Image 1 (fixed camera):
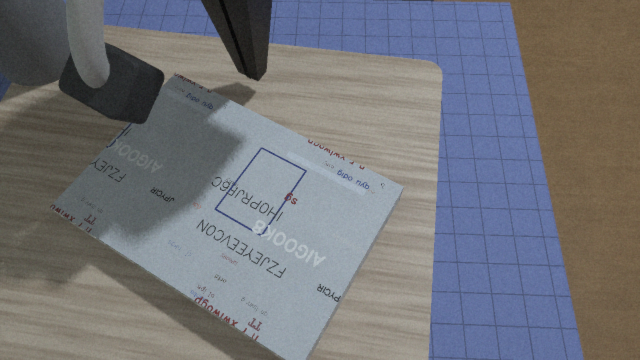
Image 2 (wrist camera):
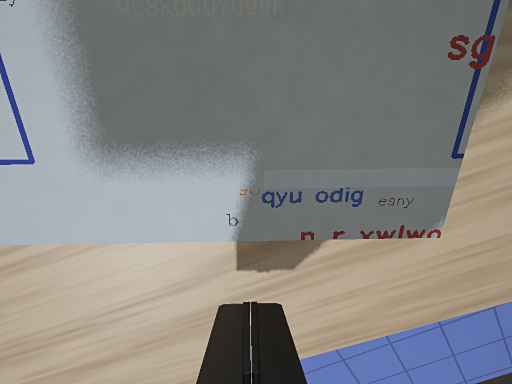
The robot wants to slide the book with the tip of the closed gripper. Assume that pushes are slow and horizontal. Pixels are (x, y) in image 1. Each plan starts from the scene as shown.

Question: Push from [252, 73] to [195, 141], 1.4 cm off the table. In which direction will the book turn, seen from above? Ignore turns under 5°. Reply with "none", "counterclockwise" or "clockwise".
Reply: counterclockwise

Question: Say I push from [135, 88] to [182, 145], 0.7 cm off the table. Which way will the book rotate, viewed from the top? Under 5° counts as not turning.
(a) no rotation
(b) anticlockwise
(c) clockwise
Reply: a

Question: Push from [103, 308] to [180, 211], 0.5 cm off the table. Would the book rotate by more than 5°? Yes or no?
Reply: Yes

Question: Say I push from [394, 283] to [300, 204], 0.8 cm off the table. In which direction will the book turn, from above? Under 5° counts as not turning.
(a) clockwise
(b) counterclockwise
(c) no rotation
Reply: b

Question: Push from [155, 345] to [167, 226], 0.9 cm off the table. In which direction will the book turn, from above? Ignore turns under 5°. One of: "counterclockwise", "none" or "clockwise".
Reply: clockwise

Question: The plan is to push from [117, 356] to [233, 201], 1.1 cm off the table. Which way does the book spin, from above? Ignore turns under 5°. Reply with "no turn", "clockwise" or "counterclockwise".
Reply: no turn

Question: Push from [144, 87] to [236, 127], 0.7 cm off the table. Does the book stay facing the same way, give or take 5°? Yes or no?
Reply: No
